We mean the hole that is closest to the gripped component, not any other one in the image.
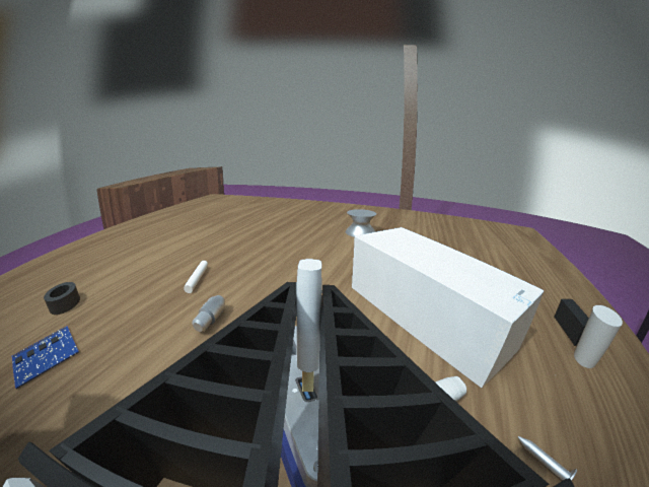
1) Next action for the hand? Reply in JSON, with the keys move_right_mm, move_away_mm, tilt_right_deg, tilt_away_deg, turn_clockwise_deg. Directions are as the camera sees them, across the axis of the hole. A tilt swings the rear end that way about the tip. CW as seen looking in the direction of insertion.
{"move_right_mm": -0.3, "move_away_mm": 0.7, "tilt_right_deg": 3, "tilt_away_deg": -10, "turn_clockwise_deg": -20}

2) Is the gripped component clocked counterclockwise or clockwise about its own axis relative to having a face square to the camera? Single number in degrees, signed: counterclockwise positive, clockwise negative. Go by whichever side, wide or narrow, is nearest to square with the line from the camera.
-1
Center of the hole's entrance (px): [307, 388]
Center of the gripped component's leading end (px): [308, 383]
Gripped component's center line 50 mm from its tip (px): [310, 268]
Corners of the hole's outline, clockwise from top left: [297, 379], [308, 377], [318, 398], [306, 400]
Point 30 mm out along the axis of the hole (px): [310, 336]
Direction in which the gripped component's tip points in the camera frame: [-0.03, 0.99, 0.15]
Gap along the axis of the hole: 5 mm
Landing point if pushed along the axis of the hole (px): [307, 389]
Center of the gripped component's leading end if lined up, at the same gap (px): [307, 381]
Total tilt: 11 deg
